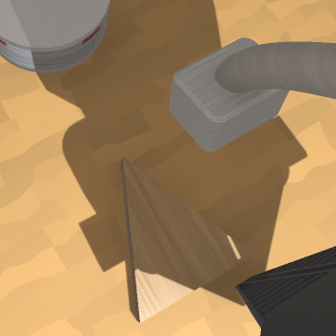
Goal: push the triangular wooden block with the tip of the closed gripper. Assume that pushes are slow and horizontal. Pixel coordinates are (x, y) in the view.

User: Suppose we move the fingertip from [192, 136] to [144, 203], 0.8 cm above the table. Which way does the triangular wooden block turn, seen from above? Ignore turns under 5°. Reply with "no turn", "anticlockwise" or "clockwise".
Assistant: anticlockwise
